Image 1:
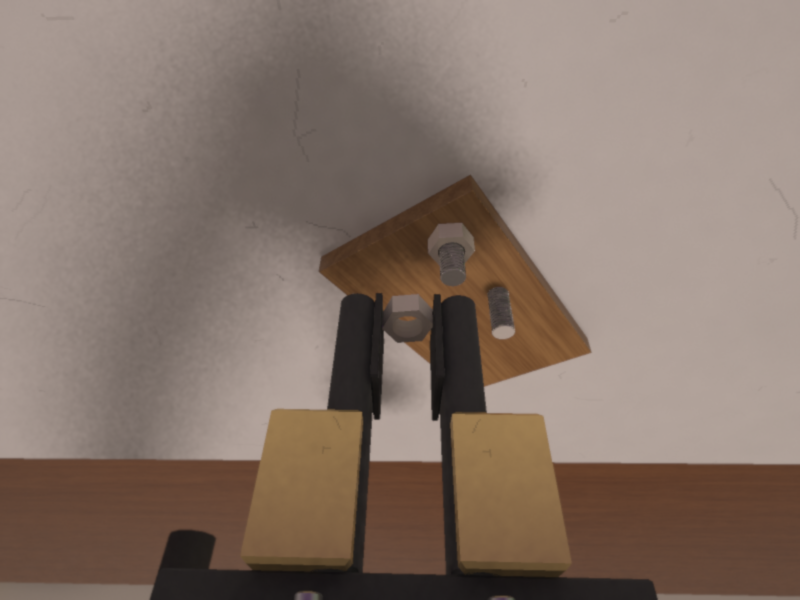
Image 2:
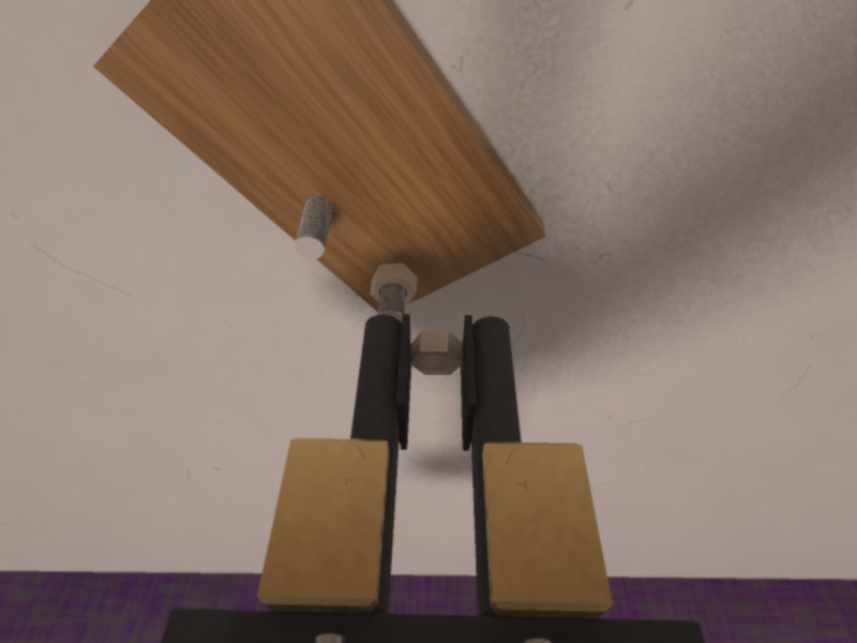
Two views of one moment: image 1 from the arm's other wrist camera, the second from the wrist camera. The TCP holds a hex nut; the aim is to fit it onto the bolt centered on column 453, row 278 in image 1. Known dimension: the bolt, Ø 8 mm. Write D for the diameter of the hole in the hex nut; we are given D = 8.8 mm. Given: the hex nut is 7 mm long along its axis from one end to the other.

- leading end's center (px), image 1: (407, 310)
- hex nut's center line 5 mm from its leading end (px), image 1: (407, 322)
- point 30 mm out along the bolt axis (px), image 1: (459, 361)
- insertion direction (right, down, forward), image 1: [0.02, -0.76, 0.65]
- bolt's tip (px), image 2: (390, 320)
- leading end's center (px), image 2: (436, 342)
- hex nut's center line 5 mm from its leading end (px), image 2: (436, 358)
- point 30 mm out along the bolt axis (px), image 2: (383, 405)
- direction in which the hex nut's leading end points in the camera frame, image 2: [0.04, -0.82, 0.57]
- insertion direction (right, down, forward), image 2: [0.02, -0.75, 0.66]
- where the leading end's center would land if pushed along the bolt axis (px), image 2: (437, 314)
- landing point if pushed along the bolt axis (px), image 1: (407, 283)

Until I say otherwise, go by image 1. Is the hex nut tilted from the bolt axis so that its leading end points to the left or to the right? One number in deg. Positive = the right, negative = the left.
-2

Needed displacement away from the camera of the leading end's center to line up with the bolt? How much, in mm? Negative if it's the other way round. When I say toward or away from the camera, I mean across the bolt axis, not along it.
-1.8

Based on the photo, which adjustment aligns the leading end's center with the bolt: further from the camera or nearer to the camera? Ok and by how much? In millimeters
1.8 mm nearer

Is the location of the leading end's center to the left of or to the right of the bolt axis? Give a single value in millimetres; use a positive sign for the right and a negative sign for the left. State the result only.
-14.0

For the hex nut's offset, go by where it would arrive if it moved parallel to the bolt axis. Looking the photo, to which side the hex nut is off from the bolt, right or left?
Left

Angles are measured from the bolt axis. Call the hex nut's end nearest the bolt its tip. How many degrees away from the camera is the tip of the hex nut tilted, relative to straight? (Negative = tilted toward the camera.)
7°

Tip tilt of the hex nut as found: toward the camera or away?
As found, the tip is tilted 7° away from the camera.
